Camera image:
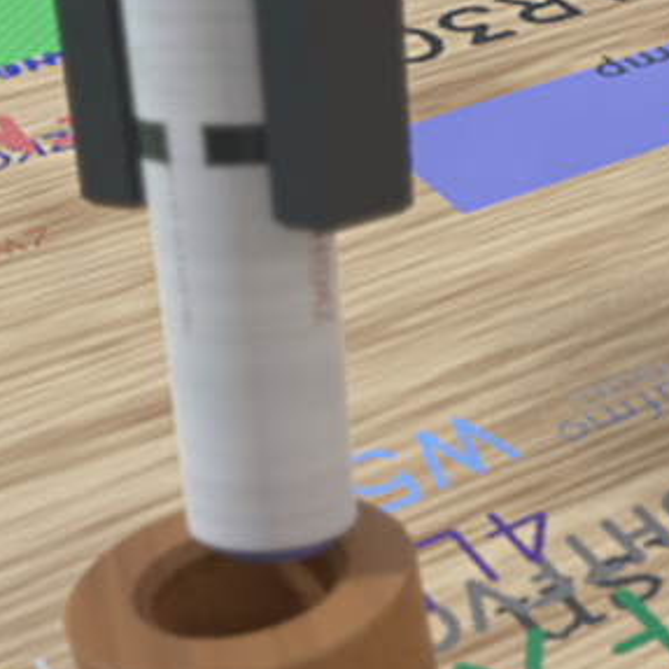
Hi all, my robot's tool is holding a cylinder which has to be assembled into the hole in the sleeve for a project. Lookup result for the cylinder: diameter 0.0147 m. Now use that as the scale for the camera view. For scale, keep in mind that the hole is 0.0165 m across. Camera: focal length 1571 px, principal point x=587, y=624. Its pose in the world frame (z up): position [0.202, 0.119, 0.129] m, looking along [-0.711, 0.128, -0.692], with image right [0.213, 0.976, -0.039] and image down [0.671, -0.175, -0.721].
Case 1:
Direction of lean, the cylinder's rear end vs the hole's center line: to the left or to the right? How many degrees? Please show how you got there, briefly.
Tip at x=275, y=538
30 mm back along its center line: x=241, y=197
If it were straight, that would be at x=196, y=214
The difference has a component of 48.8 px to the right
At about 12.68 px/mm, that's 48.8 / 12.68 = 3.8 mm
Its rear end leans asin(3.8 / 30) = 7° that way, so its tip points to the left
So: 7° right
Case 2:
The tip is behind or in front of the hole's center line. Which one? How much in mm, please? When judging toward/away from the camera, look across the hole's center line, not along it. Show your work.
Tip at x=275, y=538, hole at x=240, y=576
Gap along the axis ≈ 1.1 mm
Pushed straight in, it lands at x=277, y=549
Its miss has a component of 18.3 px away from the viewer
Scale that way ≈ 5.68 px/mm
Offset = 18.3 / 5.68 = 3.2 mm
So: 3.2 mm behind
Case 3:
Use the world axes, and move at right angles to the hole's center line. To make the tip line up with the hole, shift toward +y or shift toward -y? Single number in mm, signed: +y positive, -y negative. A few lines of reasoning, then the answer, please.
Move to the right ≈ -3.7 mm, along [-0.09, 1.00, 0.00]
Move away from the viewer ≈ -3.2 mm, along [-0.98, -0.09, -0.17]
y: -3.7 × 1.0 + -3.2 × -0.09 = -3.4 mm
So: -3.4
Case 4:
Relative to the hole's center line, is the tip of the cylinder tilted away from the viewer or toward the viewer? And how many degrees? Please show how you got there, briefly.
If it were straight, the cylinder would be seen about 61° from end-on
It's seen about 68° from end-on
Its rear end leans 68 - 61 = 7° away from the viewer, so its tip points toward the viewer
So: 7° toward
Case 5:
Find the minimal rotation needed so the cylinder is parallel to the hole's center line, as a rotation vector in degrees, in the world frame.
[7, 8, 1]
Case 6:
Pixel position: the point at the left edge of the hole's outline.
x=146, y=598
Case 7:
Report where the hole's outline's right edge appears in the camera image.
x=332, y=555
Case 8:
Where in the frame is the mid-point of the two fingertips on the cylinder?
x=246, y=209
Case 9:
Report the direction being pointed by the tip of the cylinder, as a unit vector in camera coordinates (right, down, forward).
[0.01, 0.90, 0.43]
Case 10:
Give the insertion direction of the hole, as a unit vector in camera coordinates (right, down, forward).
[0.09, 0.82, 0.57]
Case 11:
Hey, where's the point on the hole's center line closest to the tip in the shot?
x=238, y=566
